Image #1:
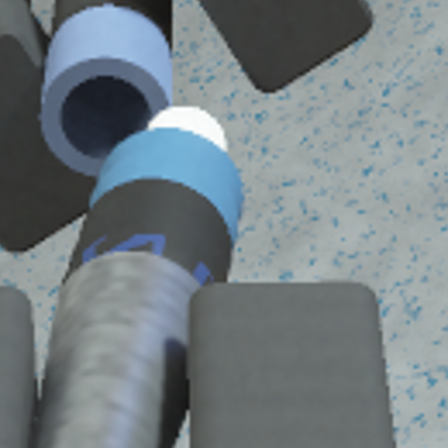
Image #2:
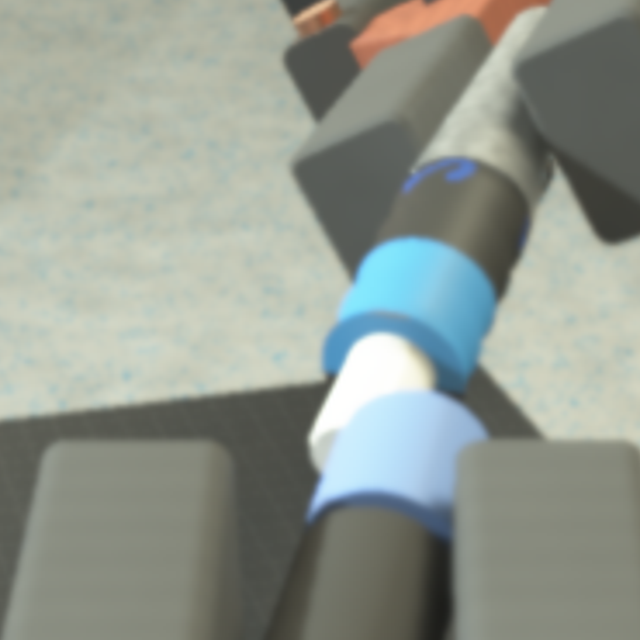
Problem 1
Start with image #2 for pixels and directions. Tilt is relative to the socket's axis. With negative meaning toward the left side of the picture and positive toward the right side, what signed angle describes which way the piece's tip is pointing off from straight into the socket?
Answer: -4°

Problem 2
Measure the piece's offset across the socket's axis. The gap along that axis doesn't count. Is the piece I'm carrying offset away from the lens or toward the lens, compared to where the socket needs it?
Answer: It's offset away from the lens.

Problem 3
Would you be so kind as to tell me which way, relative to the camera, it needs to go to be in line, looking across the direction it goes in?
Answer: Toward the camera

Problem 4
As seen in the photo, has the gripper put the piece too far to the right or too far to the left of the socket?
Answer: It has put it too far to the left.

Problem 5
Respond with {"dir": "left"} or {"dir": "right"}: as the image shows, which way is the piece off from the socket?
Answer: {"dir": "left"}

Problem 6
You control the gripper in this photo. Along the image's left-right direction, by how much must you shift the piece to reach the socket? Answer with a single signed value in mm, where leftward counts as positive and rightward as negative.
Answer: -3.5 mm

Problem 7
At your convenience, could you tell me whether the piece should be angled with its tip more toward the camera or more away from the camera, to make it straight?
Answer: Toward

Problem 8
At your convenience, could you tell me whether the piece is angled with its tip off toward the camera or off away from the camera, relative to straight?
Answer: Away

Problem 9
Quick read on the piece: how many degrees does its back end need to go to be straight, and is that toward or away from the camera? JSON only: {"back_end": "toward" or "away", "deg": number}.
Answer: {"back_end": "away", "deg": 6}
